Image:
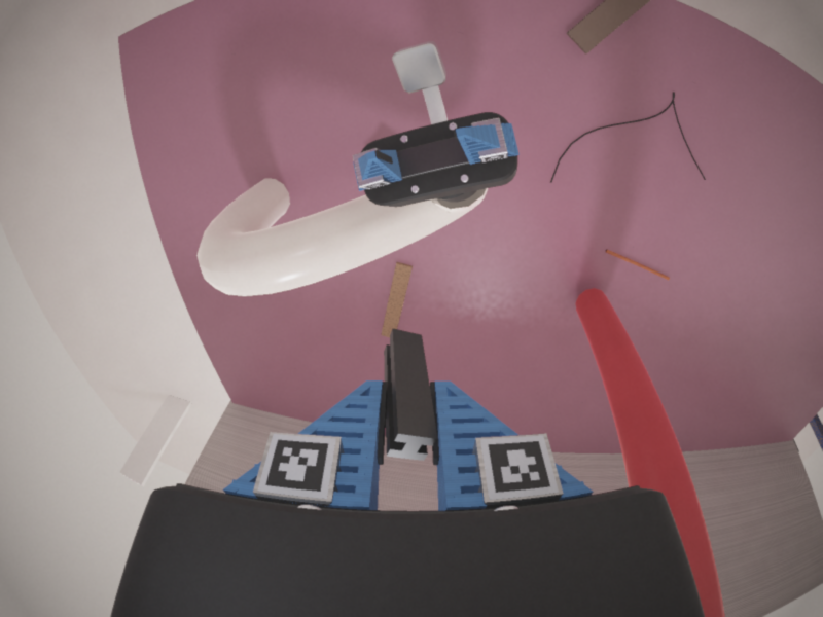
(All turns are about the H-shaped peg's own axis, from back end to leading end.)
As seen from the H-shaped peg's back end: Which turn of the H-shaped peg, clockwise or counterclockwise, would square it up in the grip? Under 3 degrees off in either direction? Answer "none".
counterclockwise
